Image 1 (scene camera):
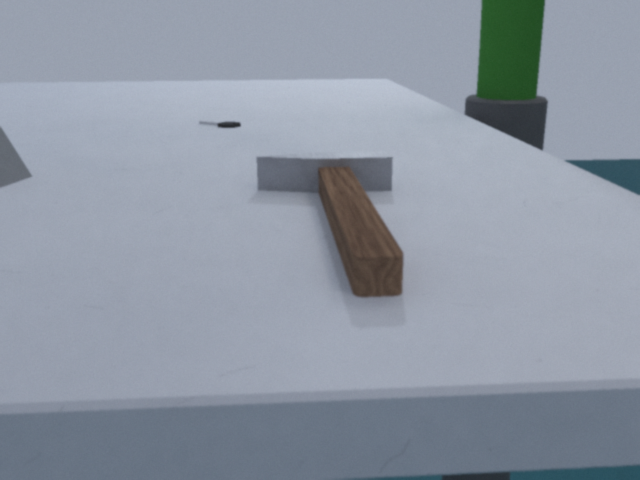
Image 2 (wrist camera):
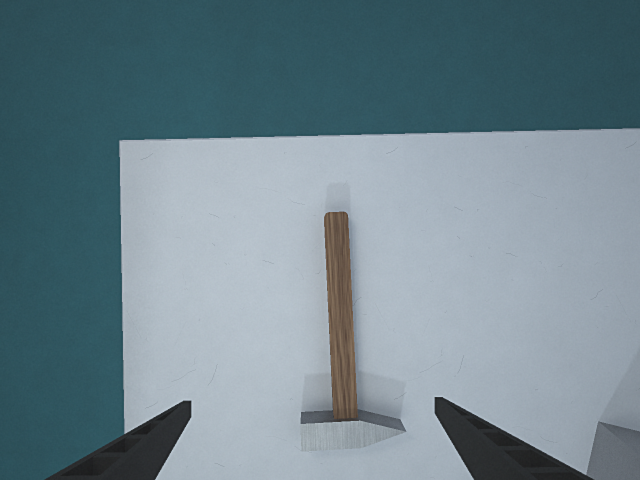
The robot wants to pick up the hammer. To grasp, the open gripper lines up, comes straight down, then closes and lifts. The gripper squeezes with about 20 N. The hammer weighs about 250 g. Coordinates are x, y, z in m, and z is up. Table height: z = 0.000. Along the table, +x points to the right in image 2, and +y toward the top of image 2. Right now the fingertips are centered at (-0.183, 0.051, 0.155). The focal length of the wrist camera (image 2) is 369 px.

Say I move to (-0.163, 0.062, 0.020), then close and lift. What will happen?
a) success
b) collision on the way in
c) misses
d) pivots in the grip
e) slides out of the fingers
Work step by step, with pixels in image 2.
Open fingertips: (274, 319) and (403, 318)
Their height above the table: 0.020 m
Way in: clear.
Between the pads: nothing. They close 0.004 m short of it.
Answer: c
